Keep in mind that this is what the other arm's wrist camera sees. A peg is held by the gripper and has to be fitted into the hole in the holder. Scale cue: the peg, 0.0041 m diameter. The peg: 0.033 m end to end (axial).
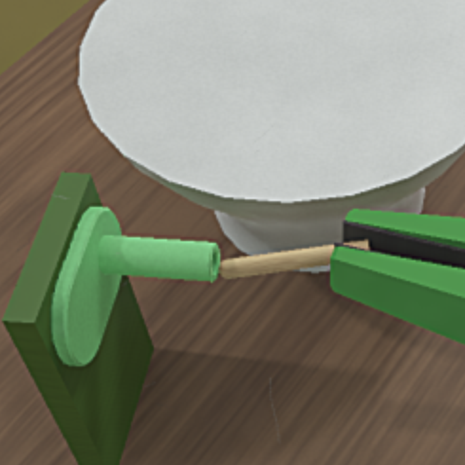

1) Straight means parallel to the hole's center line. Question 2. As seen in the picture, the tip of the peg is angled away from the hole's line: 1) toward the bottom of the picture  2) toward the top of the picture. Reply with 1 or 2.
1
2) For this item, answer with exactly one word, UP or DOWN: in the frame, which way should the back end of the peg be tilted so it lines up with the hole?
DOWN
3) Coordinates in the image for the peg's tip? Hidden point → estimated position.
(219, 270)
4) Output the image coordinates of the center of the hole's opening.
(215, 262)
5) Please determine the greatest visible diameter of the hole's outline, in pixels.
21
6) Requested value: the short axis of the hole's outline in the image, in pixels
6
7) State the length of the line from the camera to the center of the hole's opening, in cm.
24.8 cm
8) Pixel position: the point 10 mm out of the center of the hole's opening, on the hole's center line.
(262, 265)
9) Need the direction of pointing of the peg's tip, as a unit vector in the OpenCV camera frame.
[-0.99, 0.13, 0.02]
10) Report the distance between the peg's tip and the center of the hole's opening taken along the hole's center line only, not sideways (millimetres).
0.2
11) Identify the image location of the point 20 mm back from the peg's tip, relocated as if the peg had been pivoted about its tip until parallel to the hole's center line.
(312, 276)
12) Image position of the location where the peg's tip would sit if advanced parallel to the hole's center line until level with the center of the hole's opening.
(218, 270)
